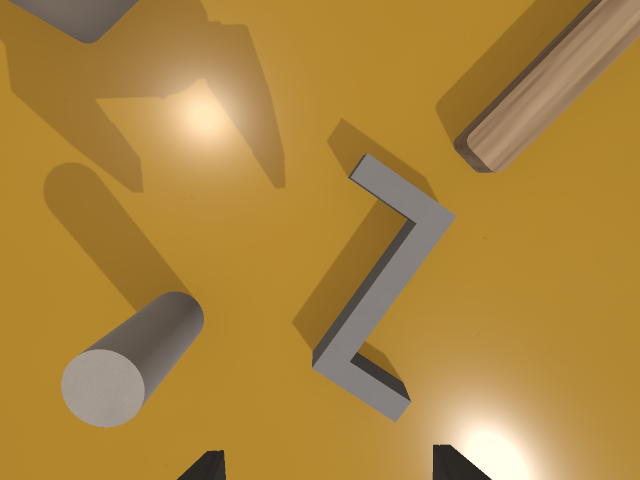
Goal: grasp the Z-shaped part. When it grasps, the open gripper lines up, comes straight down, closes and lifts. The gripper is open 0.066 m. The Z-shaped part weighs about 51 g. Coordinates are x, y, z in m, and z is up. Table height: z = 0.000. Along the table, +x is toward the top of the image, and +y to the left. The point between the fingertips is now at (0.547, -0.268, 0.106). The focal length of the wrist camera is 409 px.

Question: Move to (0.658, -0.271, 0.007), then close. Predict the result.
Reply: A finger catches its edge, and pushes it aside.
